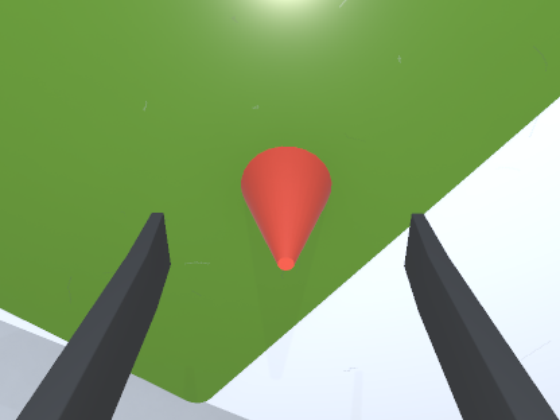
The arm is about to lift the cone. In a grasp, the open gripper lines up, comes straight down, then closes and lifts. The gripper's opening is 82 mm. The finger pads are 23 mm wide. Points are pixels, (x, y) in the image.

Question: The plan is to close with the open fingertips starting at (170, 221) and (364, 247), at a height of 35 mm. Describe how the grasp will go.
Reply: It's held firmly, and lifts cleanly.
